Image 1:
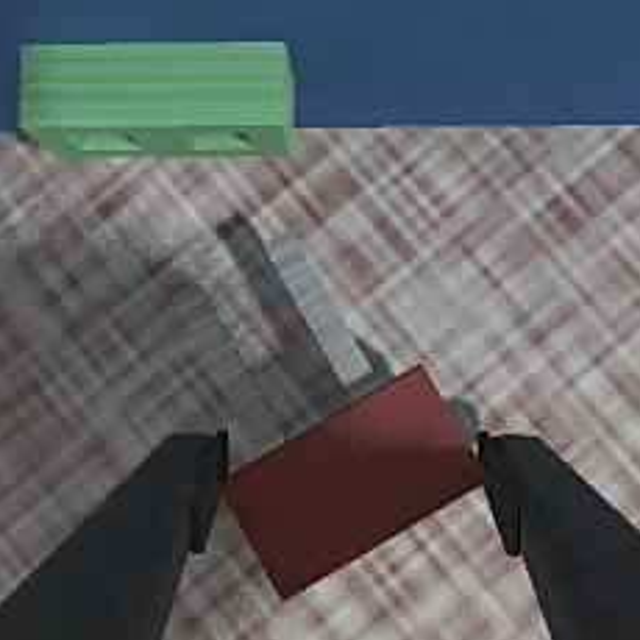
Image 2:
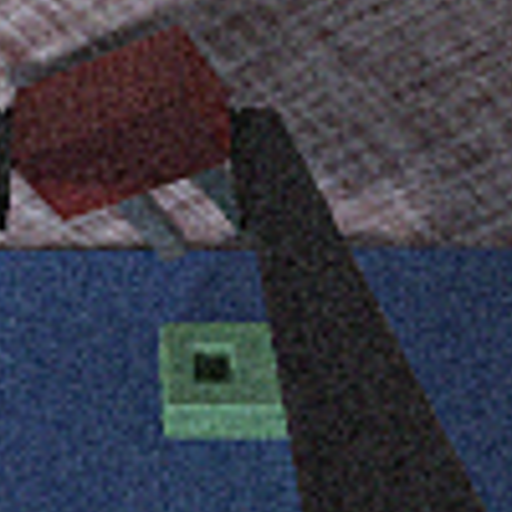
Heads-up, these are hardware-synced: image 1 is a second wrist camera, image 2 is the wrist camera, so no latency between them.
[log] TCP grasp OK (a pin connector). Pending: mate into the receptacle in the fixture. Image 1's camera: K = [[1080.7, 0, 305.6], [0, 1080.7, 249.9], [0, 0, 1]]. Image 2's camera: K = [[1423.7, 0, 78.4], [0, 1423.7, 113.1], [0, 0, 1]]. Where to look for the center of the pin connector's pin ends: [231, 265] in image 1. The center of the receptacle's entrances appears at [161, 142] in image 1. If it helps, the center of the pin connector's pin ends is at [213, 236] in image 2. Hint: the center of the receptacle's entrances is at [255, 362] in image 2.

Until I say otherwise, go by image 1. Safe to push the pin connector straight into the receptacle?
Not yet. Swing the pin connector's tail end 30° to the left and 5° further from the camera, pivoting on its tip. Shift the pin connector 7.7 mm to the left and 13.1 mm nearer to the camera. Then slide it straight in.
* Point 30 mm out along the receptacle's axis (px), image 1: [155, 439]
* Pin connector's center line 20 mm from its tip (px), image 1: [319, 419]
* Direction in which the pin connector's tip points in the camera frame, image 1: [-0.50, -0.85, 0.14]
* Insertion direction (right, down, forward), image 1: [0.00, -0.99, 0.14]
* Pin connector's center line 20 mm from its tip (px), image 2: [147, 156]
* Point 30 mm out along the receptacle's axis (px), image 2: [277, 230]
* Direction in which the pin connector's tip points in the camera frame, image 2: [0.50, 0.58, 0.64]
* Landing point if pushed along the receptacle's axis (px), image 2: [208, 282]
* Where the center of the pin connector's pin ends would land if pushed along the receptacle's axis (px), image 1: [233, 170]
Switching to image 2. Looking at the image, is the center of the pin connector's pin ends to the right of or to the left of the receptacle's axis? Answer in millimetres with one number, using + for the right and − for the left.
-8.3
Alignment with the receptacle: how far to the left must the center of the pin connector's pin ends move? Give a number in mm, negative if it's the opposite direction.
-8.3
